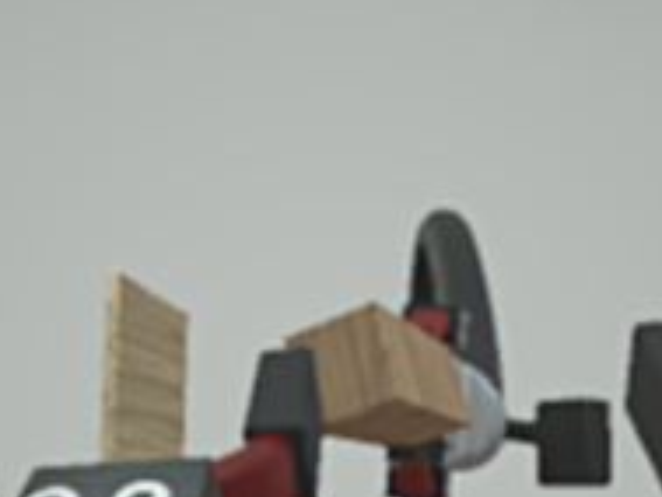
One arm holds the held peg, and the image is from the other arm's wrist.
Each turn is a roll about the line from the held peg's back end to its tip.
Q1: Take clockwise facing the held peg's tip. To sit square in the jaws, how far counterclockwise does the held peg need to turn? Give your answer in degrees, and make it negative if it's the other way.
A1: -23

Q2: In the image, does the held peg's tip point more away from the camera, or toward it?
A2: Toward

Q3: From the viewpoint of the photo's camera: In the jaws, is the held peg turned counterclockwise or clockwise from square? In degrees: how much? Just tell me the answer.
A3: Counterclockwise, 23°
